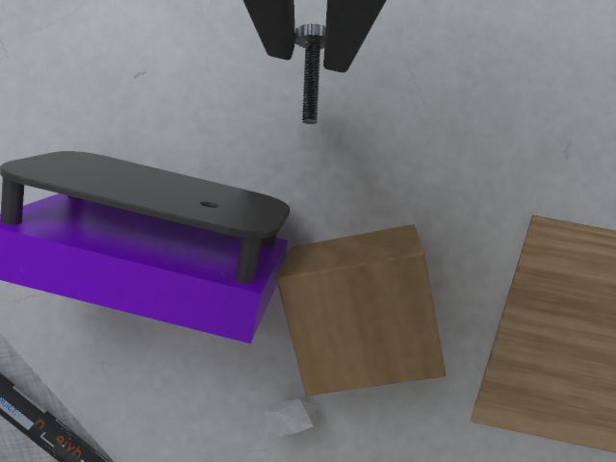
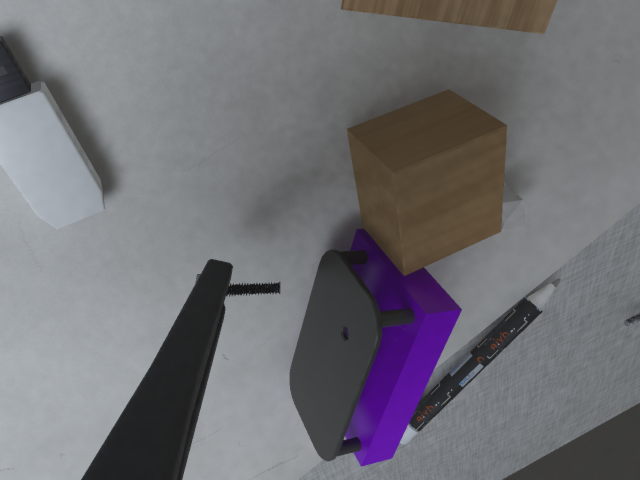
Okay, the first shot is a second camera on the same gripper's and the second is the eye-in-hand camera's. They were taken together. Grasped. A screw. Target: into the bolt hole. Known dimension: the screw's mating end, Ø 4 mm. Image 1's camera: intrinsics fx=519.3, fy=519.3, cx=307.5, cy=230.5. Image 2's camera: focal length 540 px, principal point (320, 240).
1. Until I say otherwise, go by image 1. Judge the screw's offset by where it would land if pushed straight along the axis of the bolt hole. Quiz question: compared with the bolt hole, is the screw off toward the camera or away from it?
Toward it
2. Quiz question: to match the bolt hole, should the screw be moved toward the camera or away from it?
Away from it
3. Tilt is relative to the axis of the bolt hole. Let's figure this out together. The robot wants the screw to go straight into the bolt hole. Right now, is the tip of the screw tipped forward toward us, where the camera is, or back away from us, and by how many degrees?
Forward toward us, 19 degrees.
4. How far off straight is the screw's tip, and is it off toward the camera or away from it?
19°, toward the camera
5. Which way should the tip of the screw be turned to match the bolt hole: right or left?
Left
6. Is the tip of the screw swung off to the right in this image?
Yes.
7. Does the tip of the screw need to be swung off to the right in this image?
No.
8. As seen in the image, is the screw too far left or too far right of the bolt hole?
Too far right
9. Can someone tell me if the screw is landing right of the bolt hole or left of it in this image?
It's landing right of it.
